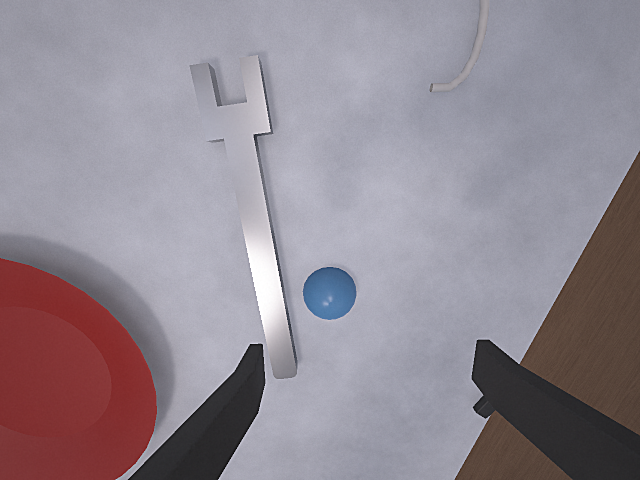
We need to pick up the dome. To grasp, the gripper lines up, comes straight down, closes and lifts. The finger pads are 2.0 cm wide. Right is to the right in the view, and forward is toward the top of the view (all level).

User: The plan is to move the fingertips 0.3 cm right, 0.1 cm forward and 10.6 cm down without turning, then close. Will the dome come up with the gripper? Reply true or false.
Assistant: false

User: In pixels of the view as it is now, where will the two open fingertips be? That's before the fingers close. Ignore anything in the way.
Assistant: (291, 273) and (404, 271)

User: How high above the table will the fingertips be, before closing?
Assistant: 1.3 cm

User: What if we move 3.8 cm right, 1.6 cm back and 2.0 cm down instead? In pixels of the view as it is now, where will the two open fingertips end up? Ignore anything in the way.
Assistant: (345, 364) and (521, 361)

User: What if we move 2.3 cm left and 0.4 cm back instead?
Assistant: (212, 372) and (420, 368)

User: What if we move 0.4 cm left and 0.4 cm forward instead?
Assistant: (254, 356) and (465, 352)

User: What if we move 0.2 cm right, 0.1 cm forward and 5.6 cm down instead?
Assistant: (283, 302) and (428, 300)

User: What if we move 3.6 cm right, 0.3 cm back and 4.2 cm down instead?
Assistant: (338, 320) and (494, 317)

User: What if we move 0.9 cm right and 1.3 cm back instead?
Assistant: (284, 389) and (488, 385)

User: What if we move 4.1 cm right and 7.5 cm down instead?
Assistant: (341, 291) and (472, 288)

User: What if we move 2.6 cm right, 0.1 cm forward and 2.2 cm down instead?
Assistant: (322, 332) and (500, 329)
